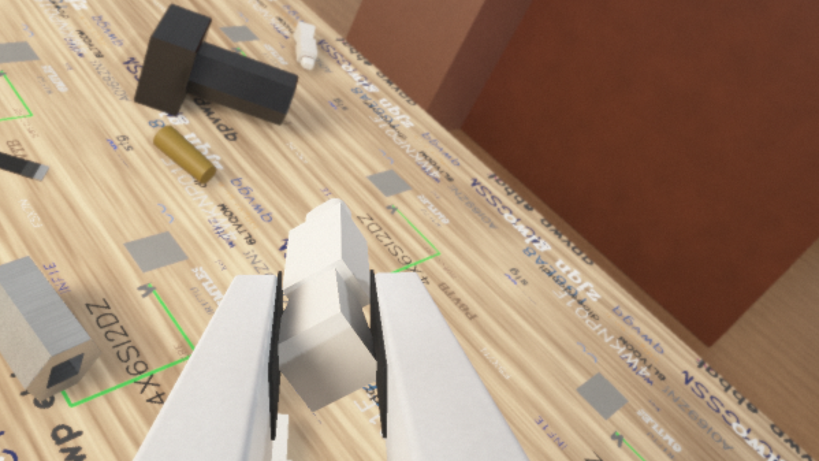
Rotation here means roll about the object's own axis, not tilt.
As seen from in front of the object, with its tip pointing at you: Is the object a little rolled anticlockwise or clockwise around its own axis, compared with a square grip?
clockwise
